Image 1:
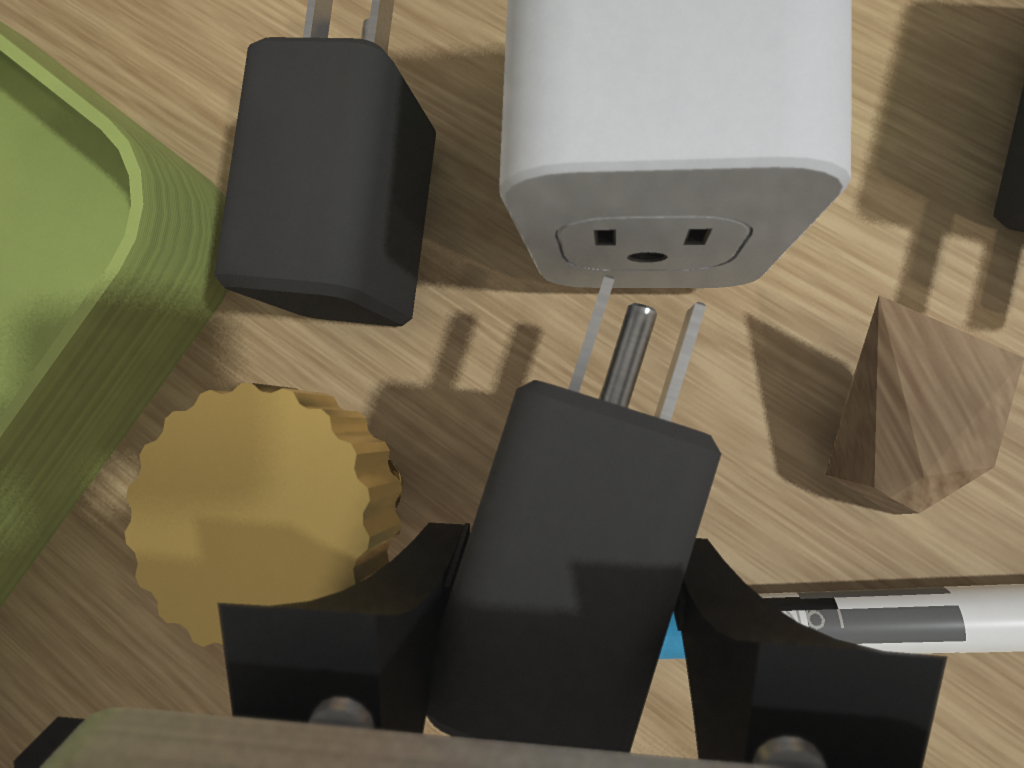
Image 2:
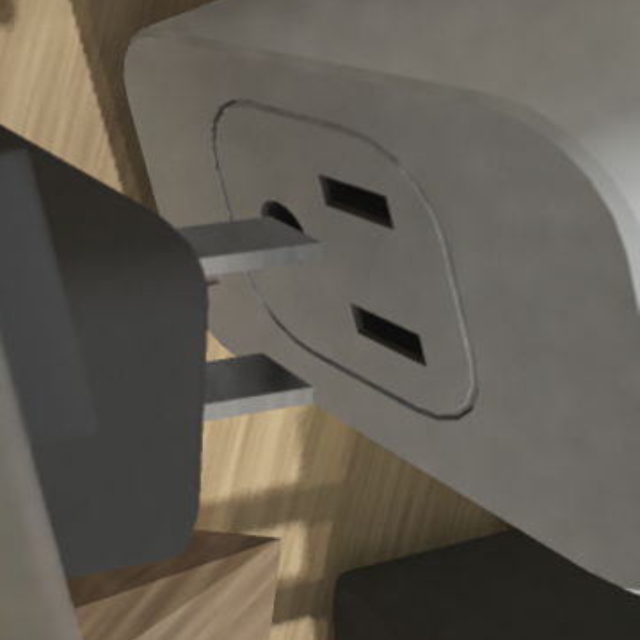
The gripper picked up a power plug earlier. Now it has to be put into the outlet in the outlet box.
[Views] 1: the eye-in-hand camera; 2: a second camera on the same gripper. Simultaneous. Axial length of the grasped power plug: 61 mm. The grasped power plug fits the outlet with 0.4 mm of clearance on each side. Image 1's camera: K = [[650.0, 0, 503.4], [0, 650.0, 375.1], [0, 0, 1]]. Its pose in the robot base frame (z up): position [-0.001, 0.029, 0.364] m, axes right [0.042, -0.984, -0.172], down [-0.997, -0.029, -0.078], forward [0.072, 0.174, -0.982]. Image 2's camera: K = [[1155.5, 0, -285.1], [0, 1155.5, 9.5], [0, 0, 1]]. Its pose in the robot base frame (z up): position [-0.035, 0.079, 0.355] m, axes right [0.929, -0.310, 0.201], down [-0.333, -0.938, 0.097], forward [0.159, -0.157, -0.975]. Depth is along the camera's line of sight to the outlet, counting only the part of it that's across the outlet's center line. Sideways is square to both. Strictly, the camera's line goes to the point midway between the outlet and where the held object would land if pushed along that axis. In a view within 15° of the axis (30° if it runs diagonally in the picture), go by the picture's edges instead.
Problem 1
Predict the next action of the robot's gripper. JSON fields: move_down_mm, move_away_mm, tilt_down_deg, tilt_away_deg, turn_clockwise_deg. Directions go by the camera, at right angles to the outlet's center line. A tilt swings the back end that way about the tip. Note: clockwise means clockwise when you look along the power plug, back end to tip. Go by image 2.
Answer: {"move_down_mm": -0.1, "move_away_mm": 0.1, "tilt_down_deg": 13, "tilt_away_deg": 9, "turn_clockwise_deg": -4}
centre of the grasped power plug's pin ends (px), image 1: (648, 300)
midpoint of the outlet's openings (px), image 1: (648, 247)
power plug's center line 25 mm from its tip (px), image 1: (597, 461)
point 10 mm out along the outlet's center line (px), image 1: (647, 313)
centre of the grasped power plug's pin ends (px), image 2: (254, 283)
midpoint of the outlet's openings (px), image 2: (328, 250)
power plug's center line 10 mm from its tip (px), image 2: (154, 297)
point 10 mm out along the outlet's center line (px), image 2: (233, 291)
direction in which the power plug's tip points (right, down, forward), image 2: [0.97, -0.07, 0.21]
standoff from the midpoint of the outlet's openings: 8.0 mm
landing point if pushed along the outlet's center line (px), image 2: (329, 251)
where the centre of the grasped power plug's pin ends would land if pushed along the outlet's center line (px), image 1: (649, 247)
